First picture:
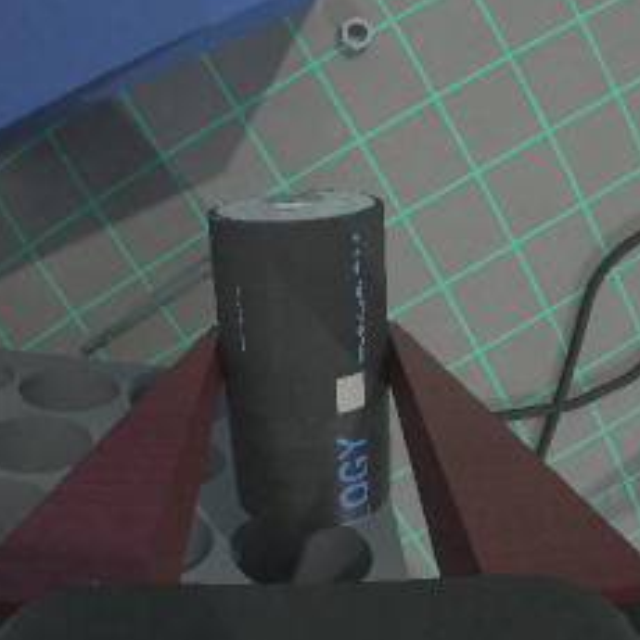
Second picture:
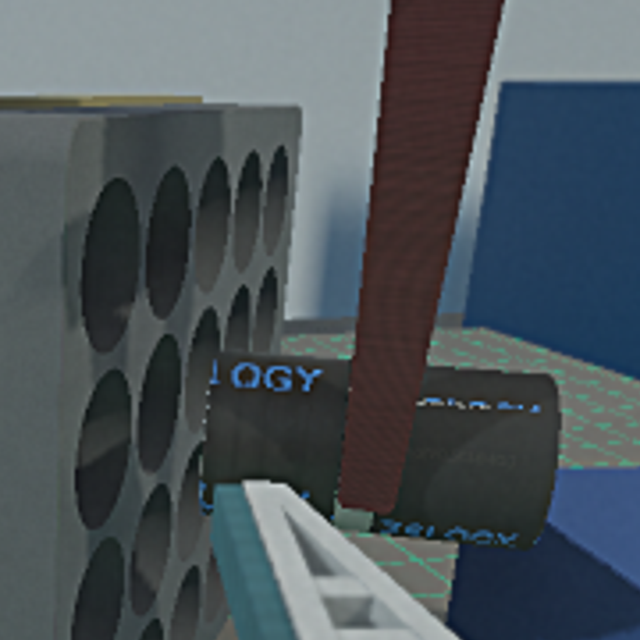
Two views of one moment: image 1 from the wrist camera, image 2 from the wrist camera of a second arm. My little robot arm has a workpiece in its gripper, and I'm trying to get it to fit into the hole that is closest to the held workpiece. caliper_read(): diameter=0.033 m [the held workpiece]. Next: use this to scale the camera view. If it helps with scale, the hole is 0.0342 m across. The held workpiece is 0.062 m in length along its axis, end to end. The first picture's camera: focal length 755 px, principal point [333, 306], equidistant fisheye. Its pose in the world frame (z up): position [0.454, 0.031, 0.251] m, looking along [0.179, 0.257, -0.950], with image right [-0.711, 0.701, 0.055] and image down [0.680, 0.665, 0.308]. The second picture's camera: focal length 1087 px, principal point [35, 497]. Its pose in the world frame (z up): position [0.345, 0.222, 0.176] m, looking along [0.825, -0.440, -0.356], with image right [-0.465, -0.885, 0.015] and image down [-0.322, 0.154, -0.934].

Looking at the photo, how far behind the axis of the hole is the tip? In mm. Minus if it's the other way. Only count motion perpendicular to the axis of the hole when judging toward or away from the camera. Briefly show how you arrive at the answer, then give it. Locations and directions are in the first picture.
The first picture: tip at [314, 488], hole at [301, 550]
The second picture: tip at [209, 432], hole at [105, 450]
Let g be the gap along the axis, d the offset away from the first picture's camera, and s the offset to the right in the first picture
s ≈ 1.2 mm
In the first picture it looks 13.6 mm out along the axis: 0.81 g + 0.59 d = 13.6
In the second picture it looks -6.5 mm across the axis (down is positive): 0.97 d + 0.24 s = -6.5
Solving: g = 21.9 mm, d = -7.0 mm
Answer: -7.0
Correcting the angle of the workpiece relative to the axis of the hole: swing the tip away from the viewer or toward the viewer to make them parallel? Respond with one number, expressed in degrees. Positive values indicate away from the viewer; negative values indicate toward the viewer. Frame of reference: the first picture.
-1
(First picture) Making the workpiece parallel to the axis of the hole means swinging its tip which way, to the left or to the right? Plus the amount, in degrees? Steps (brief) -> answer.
Tip at [314, 488]
50 mm back along its center line: [298, 261]
If it were straight, that would be at [343, 262]
The difference has a component of 44.0 px to the left
At about 5.26 px/mm, that's 44.0 / 5.26 = 8.4 mm
Its tail end leans asin(8.4 / 50) = 10° that way, so its tip points to the right
Answer: left, 10°
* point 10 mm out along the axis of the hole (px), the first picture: [305, 516]
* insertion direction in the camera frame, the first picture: [-0.12, 0.95, 0.30]
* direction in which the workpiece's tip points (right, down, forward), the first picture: [0.05, 0.95, 0.30]
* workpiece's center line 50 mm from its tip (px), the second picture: [475, 457]
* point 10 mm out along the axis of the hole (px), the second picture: [151, 456]
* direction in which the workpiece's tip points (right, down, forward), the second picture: [-0.97, -0.11, 0.22]
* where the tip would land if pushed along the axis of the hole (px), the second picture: [105, 418]
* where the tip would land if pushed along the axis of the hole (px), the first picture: [304, 568]
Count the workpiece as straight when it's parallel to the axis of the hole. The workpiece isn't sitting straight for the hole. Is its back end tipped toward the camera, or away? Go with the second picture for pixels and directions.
Away
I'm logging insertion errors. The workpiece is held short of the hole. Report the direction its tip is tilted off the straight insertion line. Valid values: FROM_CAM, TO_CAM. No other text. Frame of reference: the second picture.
TO_CAM
